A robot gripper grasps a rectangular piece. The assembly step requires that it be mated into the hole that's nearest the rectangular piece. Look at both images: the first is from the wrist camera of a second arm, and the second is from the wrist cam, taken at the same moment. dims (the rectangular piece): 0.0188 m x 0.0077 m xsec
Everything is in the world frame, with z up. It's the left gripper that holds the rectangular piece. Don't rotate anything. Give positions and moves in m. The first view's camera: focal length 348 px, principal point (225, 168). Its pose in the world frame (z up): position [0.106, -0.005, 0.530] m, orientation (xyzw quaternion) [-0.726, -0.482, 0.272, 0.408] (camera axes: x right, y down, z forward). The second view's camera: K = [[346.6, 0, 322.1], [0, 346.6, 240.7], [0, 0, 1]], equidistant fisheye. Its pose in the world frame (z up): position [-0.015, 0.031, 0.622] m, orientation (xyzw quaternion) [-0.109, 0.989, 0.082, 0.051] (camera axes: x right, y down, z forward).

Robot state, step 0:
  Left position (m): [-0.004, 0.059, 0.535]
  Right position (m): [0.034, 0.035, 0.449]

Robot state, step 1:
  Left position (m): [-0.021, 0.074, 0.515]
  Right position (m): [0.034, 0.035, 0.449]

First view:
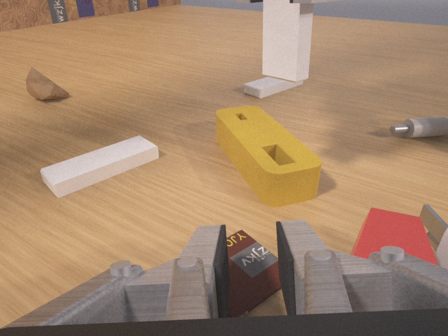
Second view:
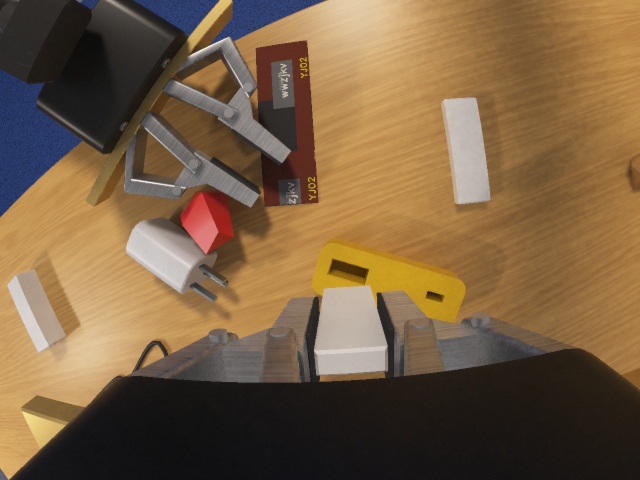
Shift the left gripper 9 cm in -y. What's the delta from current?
[0.000, -0.090, 0.000]

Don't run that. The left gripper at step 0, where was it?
[-0.004, 0.059, 0.535]

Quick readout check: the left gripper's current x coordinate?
-0.021
